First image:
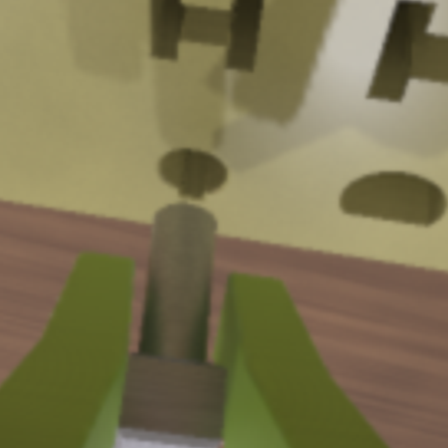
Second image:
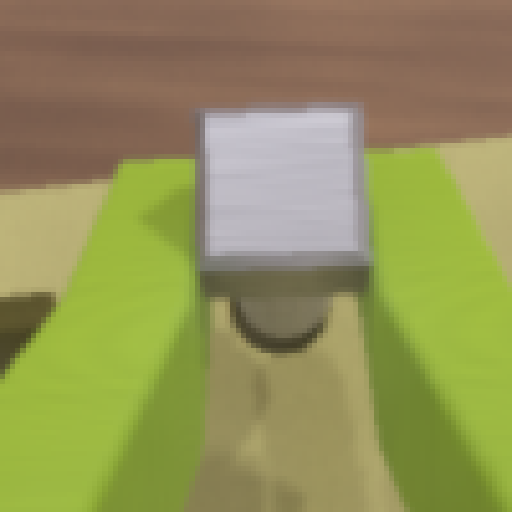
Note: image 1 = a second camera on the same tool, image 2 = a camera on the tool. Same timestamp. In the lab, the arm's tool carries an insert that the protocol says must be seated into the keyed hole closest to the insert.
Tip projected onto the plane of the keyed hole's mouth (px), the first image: [195, 170]
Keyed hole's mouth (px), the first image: [193, 172]
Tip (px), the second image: [284, 291]
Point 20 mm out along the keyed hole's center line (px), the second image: [295, 256]
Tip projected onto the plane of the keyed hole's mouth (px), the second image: [277, 312]
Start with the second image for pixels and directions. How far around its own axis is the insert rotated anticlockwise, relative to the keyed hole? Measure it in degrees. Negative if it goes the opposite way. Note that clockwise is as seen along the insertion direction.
-5.9
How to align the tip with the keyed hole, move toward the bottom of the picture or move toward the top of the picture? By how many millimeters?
Up, 0.8 mm
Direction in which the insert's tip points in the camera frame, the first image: [0.09, -0.87, 0.48]
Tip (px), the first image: [185, 220]
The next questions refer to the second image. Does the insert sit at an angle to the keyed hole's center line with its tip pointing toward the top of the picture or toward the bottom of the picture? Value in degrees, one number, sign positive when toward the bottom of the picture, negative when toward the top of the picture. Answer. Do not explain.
-0.4
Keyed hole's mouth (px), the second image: [279, 305]
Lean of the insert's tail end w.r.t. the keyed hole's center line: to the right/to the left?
Left
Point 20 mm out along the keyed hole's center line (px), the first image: [170, 284]
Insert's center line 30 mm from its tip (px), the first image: [166, 410]
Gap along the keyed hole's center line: 9.3 mm
